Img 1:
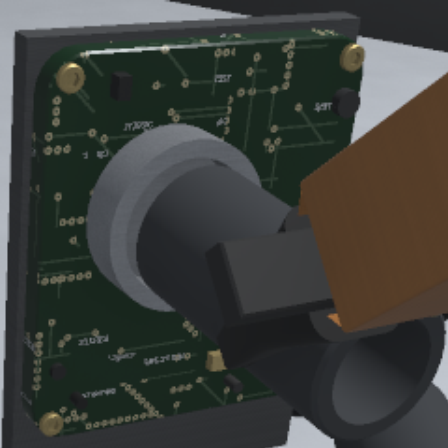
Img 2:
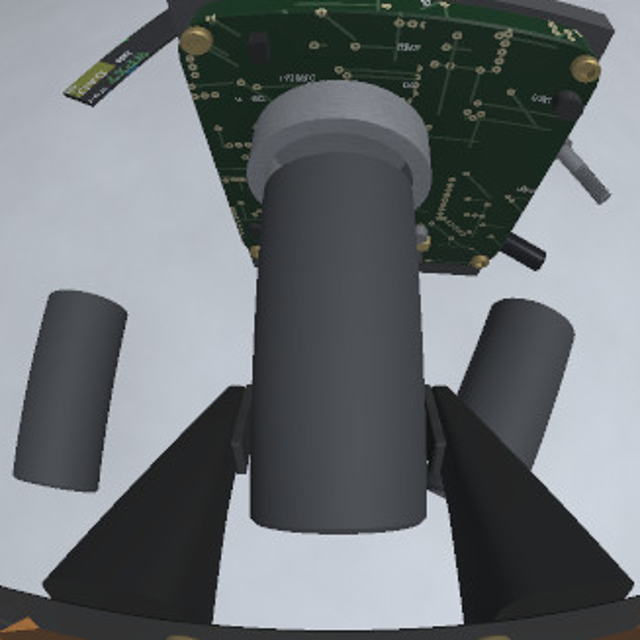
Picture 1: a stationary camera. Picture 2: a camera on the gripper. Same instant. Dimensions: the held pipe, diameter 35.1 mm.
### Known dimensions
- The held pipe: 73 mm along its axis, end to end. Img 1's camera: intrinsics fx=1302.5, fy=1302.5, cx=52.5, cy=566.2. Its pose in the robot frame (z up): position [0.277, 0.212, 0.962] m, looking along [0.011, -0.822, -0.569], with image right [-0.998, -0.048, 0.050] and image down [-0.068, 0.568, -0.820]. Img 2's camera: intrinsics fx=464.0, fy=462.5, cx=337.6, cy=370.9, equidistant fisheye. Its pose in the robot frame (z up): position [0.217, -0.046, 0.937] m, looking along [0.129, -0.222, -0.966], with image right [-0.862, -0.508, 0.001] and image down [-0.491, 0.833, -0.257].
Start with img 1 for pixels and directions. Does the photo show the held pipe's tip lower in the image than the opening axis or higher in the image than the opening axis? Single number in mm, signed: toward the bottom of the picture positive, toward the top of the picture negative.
0
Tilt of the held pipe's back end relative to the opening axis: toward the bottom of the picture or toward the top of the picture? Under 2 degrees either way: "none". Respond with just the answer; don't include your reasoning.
none
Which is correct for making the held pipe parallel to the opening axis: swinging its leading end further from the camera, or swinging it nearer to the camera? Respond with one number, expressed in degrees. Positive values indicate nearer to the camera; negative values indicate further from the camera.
-4
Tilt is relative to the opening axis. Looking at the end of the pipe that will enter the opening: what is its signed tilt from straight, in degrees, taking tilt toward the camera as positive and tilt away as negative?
4°
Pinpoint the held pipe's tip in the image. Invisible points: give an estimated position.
[197, 234]
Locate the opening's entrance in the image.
[188, 228]
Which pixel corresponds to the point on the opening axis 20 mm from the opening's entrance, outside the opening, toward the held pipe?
[230, 256]
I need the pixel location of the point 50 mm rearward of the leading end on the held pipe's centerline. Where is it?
[317, 323]
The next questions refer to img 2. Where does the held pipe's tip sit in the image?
[338, 197]
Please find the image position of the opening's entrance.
[338, 183]
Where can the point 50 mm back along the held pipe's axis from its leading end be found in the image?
[338, 410]
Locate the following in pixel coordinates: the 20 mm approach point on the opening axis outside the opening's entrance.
[335, 253]
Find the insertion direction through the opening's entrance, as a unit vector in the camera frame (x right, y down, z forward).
[0.04, -0.97, 0.26]
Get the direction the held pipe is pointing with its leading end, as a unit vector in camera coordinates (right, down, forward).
[0.00, -0.98, 0.20]
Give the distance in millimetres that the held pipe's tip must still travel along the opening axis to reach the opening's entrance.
4 mm
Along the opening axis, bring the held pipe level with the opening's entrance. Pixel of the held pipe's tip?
[338, 183]
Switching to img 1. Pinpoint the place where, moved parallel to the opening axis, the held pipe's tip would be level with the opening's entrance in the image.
[188, 228]
